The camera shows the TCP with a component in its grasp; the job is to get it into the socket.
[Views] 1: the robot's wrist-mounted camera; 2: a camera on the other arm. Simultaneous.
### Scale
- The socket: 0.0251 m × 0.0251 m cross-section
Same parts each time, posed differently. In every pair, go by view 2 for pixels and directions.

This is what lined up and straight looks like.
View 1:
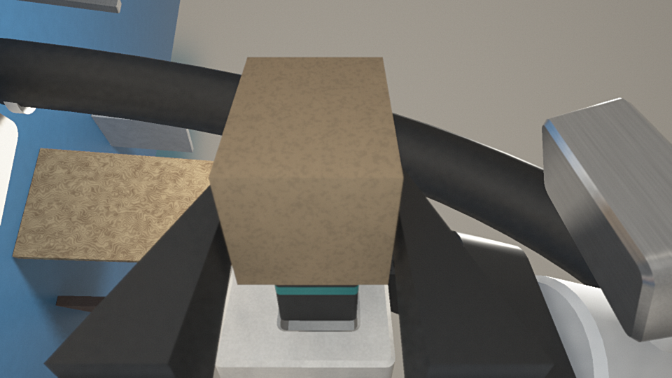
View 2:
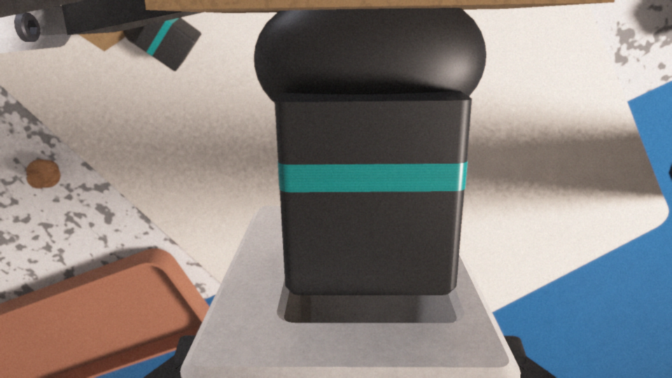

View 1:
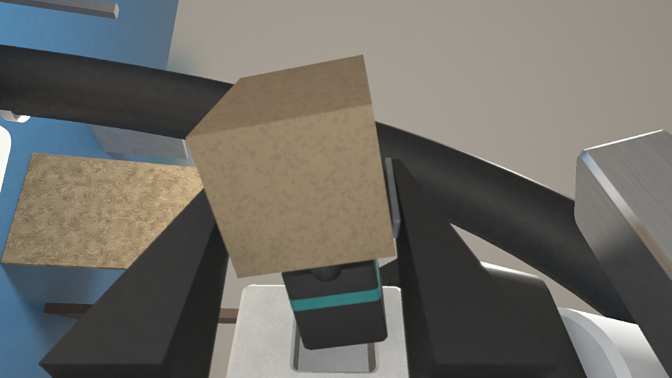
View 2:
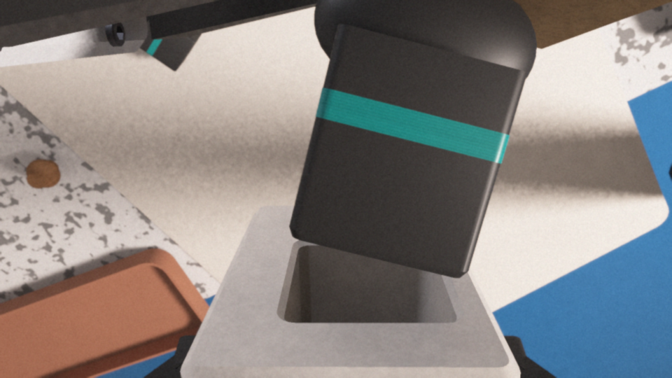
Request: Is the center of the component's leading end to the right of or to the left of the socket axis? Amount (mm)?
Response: Right, 1 mm
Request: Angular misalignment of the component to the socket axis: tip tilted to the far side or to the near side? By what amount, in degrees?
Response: Near side, 13.2 degrees
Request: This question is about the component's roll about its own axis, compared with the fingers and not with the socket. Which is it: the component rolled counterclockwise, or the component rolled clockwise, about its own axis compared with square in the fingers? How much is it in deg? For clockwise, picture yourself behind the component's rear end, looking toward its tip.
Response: Clockwise, 1.3 degrees
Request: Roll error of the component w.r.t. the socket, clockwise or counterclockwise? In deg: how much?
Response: 0.0 degrees
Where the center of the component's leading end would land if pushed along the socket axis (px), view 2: (370, 284)

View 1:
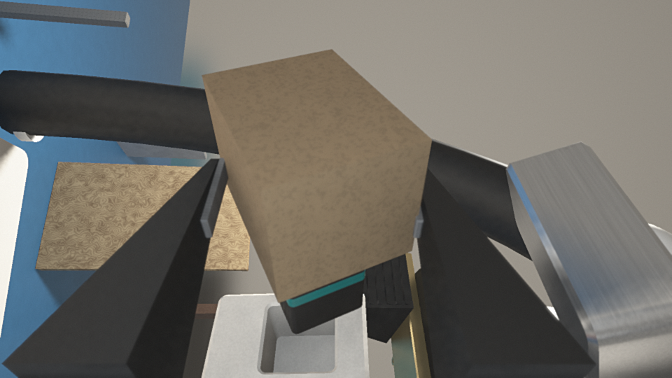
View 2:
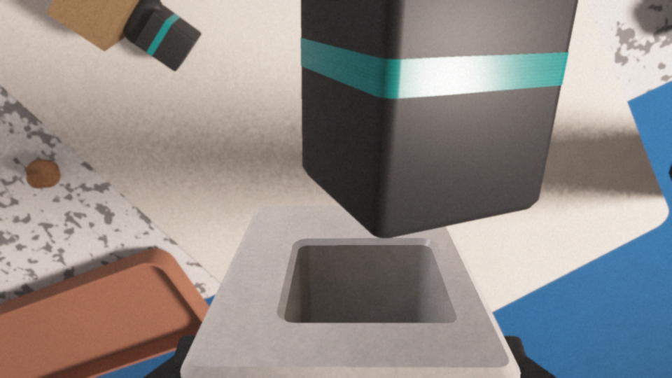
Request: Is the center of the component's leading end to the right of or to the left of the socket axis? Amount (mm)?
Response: Right, 6 mm
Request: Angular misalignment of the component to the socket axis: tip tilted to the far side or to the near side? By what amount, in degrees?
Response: Far side, 2.6 degrees
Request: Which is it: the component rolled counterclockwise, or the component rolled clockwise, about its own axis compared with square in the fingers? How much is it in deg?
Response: Counterclockwise, 25.3 degrees
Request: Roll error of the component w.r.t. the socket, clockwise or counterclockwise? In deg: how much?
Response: Counterclockwise, 25.4 degrees
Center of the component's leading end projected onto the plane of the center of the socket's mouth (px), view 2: (406, 295)

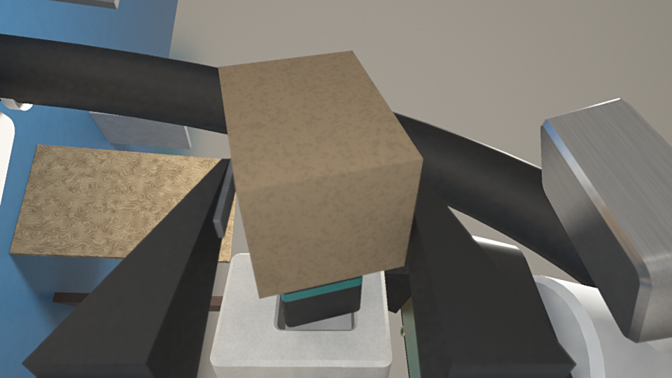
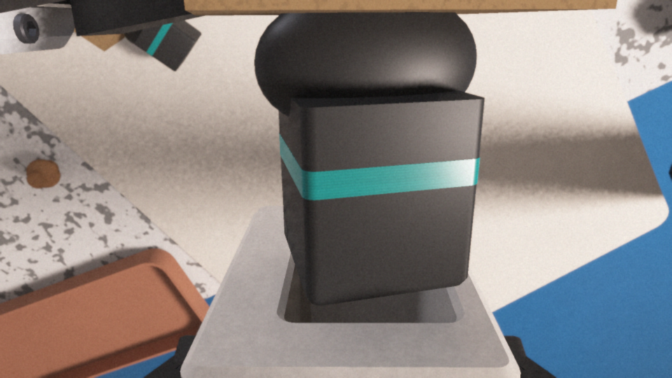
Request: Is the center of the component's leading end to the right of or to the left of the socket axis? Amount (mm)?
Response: 0 mm
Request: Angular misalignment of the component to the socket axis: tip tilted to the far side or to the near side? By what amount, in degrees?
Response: Near side, 0.4 degrees
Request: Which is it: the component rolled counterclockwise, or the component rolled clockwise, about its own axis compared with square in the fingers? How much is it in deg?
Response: Counterclockwise, 15.1 degrees
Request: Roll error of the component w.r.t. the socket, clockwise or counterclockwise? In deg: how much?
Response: Counterclockwise, 15.1 degrees
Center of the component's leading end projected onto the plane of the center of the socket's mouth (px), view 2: (367, 273)
